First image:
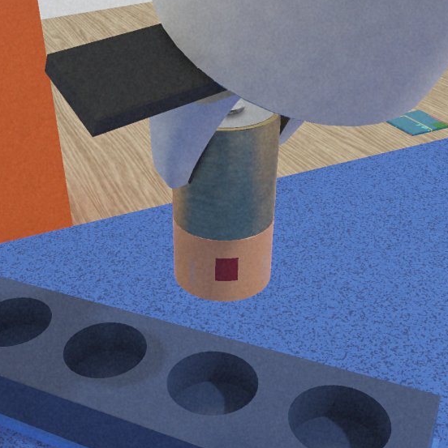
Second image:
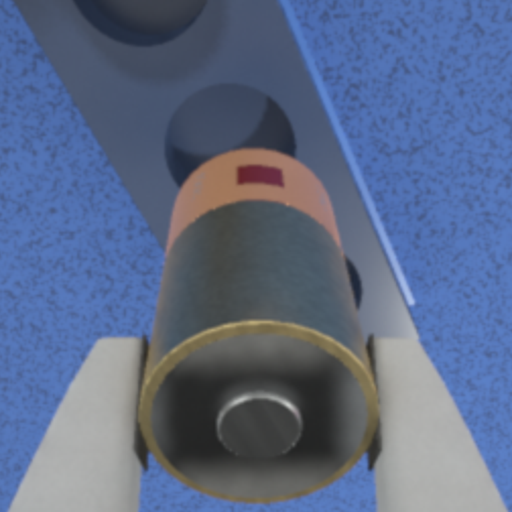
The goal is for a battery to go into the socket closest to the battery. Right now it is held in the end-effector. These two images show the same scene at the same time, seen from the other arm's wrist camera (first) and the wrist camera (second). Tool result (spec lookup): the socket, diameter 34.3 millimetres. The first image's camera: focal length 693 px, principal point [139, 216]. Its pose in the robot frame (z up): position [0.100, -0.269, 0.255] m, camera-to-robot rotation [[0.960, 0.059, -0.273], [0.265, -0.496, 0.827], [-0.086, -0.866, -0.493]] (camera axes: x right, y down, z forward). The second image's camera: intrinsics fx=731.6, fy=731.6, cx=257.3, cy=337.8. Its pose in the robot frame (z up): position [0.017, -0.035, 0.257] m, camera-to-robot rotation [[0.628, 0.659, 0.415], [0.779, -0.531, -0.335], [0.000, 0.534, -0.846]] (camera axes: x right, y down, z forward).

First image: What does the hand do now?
Swing the battery's rear end 3° to the left, pivoting on its leading end. Shift the battery 5 mm to the left and 4 mm toward the viewer. Then push it straight in.
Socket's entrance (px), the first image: [212, 381]
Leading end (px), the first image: [221, 272]
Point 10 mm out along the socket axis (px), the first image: [211, 361]
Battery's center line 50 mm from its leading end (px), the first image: [224, 141]
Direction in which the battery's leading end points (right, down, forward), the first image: [0.04, 0.86, 0.51]
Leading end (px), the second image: [252, 225]
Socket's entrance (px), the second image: [230, 151]
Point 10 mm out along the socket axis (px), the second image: [229, 163]
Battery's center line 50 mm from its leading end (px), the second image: [257, 373]
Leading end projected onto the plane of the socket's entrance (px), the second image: [253, 152]
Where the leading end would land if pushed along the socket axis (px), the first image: [225, 374]
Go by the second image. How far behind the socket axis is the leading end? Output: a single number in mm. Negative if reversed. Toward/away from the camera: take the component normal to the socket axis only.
0
